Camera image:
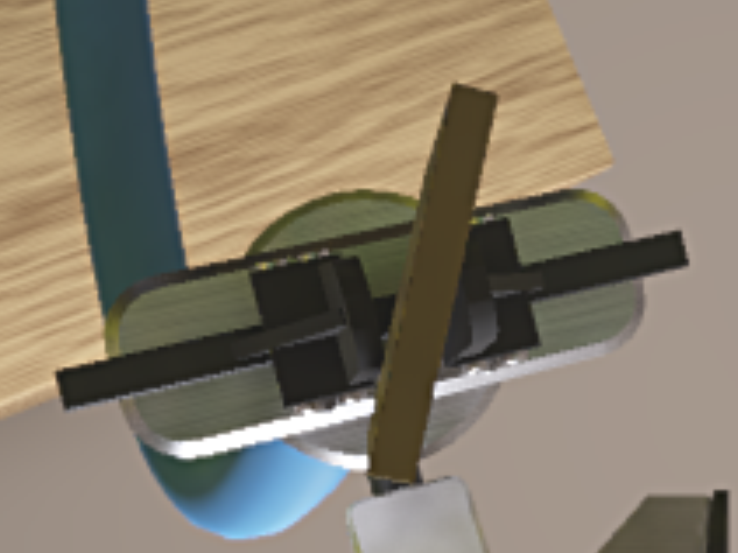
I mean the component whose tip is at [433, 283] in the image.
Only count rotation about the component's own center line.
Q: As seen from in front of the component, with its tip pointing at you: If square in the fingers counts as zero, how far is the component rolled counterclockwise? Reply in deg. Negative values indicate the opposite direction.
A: -26
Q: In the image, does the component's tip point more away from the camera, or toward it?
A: toward
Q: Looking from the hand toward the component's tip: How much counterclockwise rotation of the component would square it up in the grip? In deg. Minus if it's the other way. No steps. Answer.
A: -26
